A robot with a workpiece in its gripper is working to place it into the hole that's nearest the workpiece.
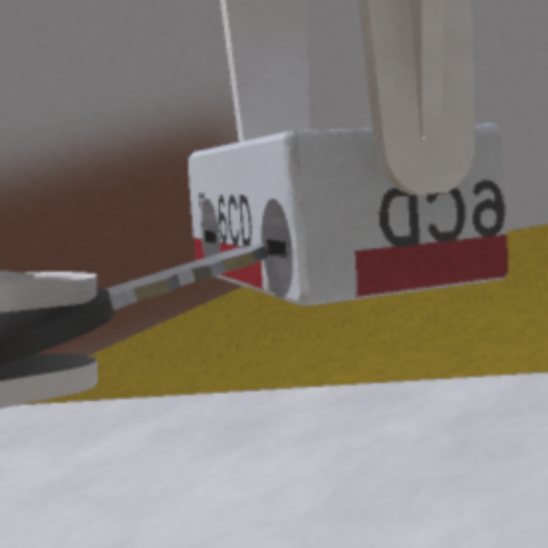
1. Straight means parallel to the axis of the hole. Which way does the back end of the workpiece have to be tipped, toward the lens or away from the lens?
Away from the lens
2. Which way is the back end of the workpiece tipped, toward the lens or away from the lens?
Toward the lens
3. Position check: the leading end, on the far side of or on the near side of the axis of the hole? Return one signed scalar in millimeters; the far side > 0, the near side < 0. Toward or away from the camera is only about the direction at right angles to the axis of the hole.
3.6
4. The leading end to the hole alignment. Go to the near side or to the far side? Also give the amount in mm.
near side, 3.6 mm
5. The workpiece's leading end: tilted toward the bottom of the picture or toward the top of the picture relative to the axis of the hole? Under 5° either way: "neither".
up
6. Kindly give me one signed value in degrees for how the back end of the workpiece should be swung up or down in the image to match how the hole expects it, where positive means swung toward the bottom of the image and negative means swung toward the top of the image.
-11°
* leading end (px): (263, 250)
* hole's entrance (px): (276, 248)
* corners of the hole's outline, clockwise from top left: (266, 238), (285, 241), (287, 258), (267, 255)
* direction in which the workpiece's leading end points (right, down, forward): [0.83, -0.27, 0.48]
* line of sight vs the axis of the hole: 73°
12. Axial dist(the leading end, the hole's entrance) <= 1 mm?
yes
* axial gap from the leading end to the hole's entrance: 0.9 mm
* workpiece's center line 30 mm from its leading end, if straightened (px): (46, 272)
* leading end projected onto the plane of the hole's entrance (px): (269, 249)
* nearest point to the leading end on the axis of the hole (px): (270, 249)
